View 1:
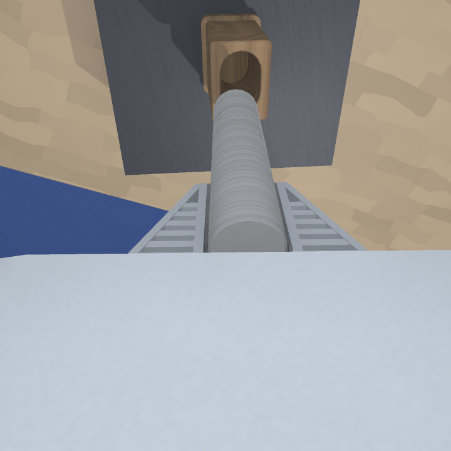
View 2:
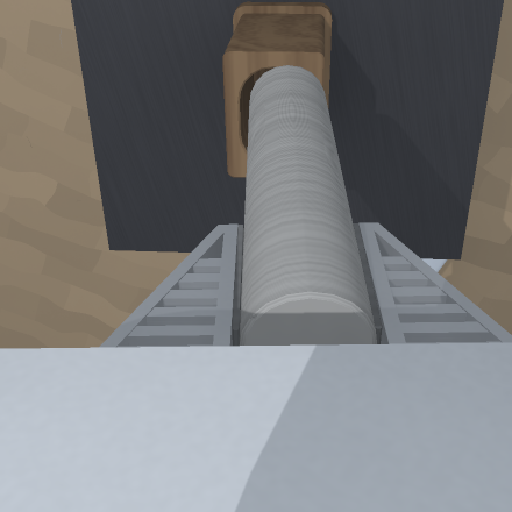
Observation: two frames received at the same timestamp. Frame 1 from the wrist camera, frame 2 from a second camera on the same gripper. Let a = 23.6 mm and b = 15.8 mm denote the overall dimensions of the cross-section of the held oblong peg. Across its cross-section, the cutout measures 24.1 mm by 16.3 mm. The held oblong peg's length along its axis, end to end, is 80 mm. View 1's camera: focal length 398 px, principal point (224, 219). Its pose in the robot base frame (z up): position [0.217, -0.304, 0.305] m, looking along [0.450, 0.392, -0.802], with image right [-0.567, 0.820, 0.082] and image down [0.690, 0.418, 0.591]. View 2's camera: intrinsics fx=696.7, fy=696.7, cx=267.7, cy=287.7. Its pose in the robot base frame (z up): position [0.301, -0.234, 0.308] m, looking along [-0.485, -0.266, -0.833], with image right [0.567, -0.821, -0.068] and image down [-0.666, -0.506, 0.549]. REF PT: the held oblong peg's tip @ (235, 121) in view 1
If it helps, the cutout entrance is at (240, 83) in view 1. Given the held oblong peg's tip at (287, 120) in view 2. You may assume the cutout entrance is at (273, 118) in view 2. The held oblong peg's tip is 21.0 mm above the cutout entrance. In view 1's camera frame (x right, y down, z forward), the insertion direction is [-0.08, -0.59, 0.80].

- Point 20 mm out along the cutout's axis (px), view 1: (247, 100)
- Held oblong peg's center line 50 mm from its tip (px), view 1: (241, 191)
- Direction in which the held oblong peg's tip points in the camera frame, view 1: [-0.01, -0.57, 0.82]
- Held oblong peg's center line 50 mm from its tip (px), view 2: (297, 244)
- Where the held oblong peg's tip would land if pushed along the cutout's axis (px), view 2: (291, 89)
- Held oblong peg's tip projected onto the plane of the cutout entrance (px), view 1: (230, 101)
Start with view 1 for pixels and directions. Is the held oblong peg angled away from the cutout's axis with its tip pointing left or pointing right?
Right
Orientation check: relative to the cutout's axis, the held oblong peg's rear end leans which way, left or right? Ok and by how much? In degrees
Left, 3.6 degrees
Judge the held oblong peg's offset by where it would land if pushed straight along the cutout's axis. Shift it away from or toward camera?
Toward
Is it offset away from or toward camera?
Away
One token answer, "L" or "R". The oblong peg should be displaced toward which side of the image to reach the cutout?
R
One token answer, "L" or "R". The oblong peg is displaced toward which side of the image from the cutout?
L
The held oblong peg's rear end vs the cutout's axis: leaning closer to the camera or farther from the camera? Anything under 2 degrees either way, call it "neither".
Closer
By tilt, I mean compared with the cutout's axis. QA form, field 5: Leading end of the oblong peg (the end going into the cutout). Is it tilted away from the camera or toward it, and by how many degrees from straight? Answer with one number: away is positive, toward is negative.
2.8°
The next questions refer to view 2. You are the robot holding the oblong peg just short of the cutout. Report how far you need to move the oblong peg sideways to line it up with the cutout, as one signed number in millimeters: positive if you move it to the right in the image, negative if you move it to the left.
-3 mm
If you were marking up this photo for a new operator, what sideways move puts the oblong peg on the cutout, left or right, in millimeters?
Left, 3 mm
